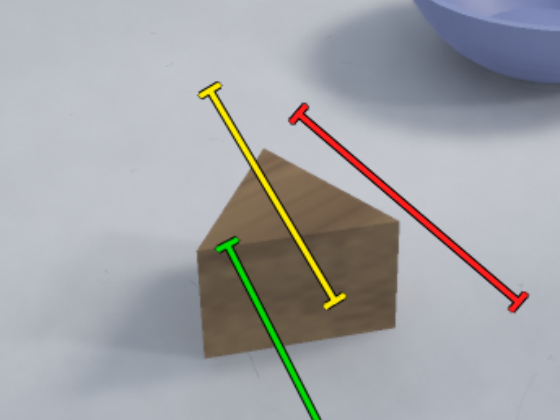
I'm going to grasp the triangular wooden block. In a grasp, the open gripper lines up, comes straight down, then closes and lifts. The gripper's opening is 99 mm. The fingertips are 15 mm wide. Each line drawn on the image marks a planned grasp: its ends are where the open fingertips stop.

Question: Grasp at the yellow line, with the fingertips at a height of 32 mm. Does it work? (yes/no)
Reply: no
